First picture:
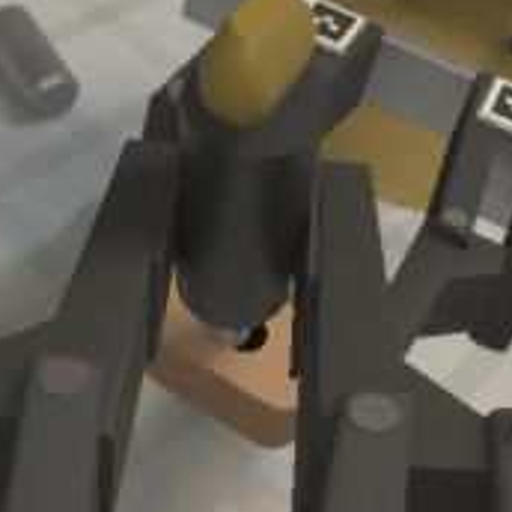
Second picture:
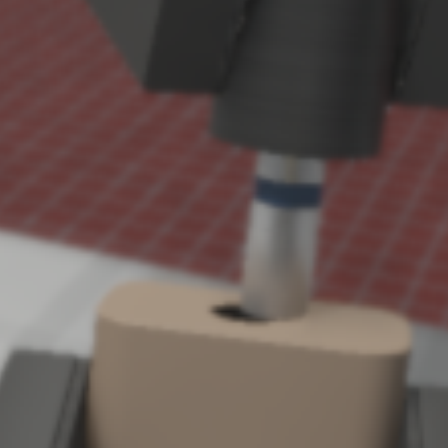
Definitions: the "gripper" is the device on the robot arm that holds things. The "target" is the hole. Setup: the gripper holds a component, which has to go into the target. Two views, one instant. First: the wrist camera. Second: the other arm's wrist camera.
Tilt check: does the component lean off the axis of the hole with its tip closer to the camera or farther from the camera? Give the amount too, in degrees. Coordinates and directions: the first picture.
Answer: closer, 2 degrees
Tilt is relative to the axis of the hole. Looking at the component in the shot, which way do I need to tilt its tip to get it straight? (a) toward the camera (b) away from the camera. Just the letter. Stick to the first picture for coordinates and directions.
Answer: b
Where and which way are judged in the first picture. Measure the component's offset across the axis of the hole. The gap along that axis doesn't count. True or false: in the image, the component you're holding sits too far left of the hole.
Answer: True
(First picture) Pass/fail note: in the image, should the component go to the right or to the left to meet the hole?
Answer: To the right
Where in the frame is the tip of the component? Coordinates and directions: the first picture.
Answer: (227, 330)
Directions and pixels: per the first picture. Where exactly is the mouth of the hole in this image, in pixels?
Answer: (246, 333)
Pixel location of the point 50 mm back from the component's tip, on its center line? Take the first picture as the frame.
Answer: (252, 114)
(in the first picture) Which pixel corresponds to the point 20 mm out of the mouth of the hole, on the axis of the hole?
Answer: (256, 268)
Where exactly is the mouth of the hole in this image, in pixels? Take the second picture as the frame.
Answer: (244, 313)
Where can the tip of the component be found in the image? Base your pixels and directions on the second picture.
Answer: (273, 310)
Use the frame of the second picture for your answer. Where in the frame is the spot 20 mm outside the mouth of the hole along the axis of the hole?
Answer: (268, 87)
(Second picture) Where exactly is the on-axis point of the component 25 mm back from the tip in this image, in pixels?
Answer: (308, 29)
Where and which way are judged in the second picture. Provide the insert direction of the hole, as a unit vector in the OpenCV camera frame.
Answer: [-0.09, 0.98, 0.15]
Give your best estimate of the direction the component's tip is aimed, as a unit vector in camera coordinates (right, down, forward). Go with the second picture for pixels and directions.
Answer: [-0.10, 0.98, 0.19]
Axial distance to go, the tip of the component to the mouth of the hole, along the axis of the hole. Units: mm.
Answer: 0 mm
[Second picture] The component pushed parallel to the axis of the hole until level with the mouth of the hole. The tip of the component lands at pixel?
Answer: (272, 313)
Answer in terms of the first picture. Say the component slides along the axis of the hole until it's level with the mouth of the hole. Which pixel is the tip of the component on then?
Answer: (227, 331)
